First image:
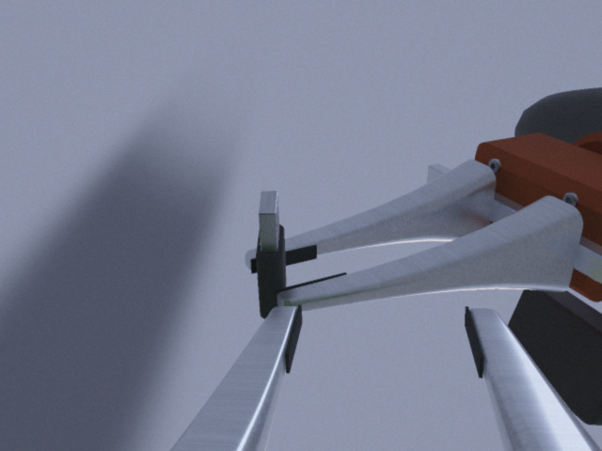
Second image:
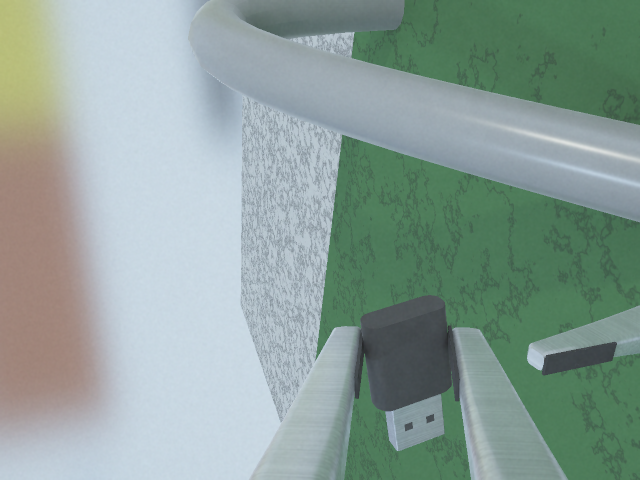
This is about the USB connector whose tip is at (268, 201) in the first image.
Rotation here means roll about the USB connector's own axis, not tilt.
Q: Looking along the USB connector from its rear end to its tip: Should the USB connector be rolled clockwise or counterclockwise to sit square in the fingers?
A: clockwise

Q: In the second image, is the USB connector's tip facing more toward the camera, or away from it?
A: away

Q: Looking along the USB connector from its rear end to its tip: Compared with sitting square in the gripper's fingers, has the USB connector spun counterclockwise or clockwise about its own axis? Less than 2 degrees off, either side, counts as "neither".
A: counterclockwise
